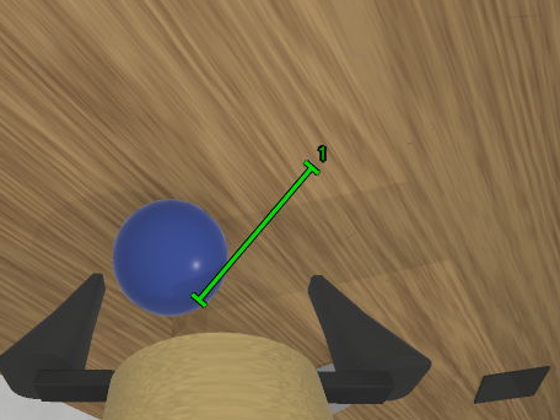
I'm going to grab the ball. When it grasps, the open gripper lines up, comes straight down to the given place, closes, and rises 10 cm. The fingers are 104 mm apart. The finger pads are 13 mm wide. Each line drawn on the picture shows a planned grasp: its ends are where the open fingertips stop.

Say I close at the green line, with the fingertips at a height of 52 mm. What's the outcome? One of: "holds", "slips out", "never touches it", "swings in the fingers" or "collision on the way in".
collision on the way in
